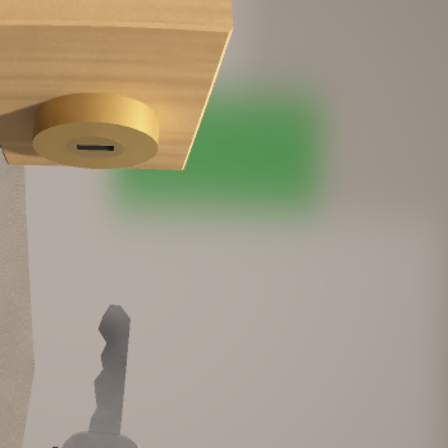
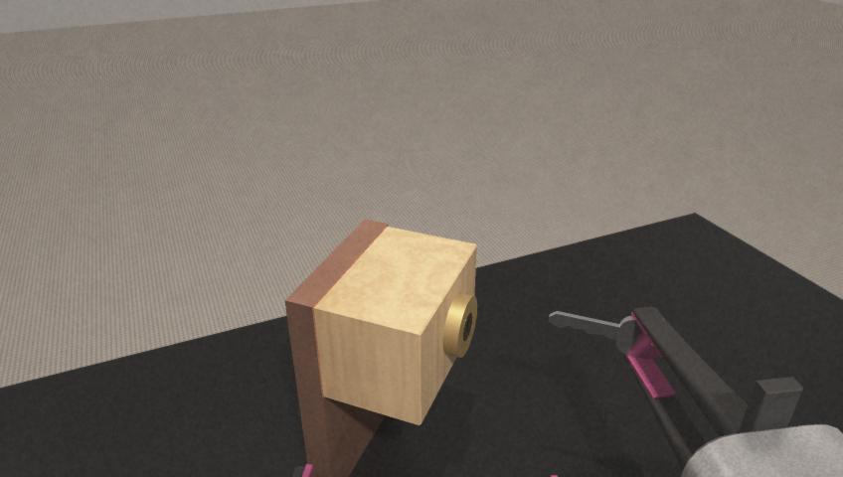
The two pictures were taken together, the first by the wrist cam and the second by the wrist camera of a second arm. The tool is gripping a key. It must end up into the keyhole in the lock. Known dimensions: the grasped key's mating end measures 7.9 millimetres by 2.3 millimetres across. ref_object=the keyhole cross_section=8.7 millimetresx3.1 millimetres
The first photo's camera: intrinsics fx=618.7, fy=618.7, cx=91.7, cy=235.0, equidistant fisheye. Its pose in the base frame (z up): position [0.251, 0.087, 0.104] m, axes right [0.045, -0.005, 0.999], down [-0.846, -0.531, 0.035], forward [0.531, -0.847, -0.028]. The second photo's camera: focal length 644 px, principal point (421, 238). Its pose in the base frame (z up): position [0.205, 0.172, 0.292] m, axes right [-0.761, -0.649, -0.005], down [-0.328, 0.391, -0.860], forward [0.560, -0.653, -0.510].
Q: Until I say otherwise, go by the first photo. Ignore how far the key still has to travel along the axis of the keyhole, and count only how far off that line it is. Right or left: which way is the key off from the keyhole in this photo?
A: It's off to the right.
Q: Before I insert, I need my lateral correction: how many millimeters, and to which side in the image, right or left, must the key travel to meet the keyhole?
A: 6.1 mm, left
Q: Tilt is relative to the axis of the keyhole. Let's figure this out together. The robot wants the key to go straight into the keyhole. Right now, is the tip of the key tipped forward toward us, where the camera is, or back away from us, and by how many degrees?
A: Forward toward us, 4.9 degrees.
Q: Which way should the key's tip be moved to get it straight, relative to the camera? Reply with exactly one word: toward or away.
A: away
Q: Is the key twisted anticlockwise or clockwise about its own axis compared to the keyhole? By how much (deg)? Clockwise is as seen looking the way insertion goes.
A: 0.0°
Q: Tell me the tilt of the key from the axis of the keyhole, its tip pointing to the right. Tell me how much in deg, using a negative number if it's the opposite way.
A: 2.8
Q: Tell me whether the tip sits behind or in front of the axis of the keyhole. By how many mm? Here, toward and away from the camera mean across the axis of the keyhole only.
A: behind, 13.1 mm
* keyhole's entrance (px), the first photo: (95, 147)
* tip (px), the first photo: (115, 305)
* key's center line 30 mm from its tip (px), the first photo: (104, 427)
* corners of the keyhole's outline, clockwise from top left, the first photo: (76, 144), (113, 145), (113, 150), (77, 149)
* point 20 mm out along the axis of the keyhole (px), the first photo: (91, 229)
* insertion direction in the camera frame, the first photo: [0.04, -0.97, 0.23]
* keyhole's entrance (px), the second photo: (467, 326)
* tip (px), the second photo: (548, 317)
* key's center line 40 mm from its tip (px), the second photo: (637, 336)
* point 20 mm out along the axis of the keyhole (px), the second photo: (508, 336)
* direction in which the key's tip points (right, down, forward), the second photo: [-0.96, -0.19, 0.23]
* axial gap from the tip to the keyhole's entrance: 35.3 mm
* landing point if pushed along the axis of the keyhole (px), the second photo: (476, 301)
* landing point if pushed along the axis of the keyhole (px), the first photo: (119, 167)
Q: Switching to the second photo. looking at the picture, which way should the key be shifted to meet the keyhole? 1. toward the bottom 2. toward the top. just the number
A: 1
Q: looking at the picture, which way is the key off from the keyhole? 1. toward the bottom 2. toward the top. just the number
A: 2
